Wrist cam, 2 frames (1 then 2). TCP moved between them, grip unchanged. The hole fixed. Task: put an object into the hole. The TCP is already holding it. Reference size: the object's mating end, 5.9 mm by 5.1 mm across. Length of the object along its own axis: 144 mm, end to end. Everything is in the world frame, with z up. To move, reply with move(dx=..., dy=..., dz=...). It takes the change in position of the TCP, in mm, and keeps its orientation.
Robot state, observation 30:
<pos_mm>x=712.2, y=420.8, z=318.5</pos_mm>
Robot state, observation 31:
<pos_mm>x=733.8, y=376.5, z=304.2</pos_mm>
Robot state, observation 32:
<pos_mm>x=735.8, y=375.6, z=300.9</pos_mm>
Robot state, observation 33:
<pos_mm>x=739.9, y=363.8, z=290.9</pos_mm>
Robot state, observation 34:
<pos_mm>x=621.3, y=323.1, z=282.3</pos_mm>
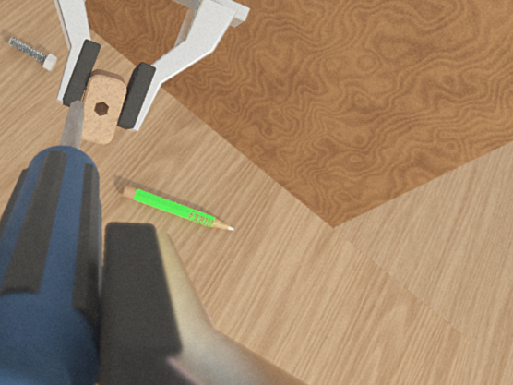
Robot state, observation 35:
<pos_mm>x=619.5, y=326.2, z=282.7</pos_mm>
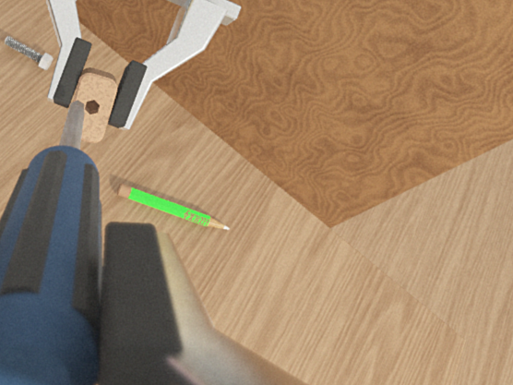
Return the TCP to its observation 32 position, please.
move(dx=116.3, dy=49.4, dz=18.2)
